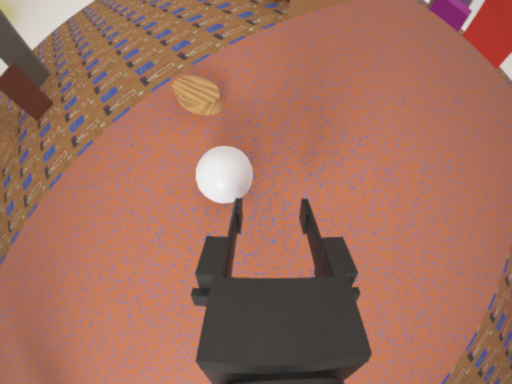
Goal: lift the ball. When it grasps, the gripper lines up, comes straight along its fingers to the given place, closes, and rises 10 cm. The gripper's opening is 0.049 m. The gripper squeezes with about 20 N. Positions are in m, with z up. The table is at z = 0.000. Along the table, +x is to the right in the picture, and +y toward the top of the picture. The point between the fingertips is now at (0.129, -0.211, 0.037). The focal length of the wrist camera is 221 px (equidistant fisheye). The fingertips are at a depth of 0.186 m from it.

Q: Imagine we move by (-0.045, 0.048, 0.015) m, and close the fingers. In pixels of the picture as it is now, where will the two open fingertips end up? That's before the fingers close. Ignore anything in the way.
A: (191, 150) and (246, 149)

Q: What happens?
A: It slips out of the fingers as they lift.

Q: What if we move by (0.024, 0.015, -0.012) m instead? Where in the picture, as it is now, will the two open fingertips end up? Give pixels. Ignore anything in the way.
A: (270, 194) and (322, 194)

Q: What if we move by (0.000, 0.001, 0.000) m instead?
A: (242, 206) and (300, 207)

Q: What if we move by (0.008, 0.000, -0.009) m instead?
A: (252, 209) and (307, 210)

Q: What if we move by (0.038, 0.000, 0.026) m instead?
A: (292, 199) and (353, 199)
